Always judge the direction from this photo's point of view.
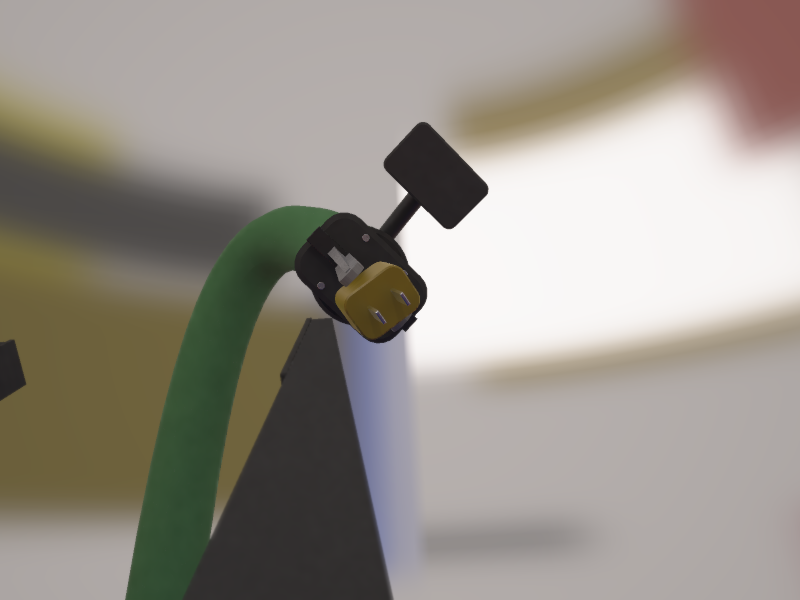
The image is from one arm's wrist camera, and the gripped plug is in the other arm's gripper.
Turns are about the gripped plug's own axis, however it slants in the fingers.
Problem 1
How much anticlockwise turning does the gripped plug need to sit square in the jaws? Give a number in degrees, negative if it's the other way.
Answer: 11
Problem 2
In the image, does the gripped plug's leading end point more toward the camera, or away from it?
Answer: Toward
